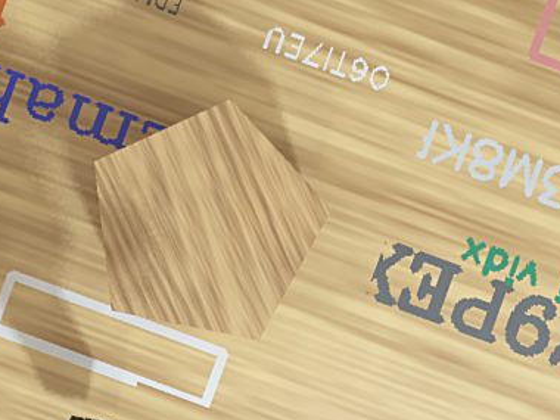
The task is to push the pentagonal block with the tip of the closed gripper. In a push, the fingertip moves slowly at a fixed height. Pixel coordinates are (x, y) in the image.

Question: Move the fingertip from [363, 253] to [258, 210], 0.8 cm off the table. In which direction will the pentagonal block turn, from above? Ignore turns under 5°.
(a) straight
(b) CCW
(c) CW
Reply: b
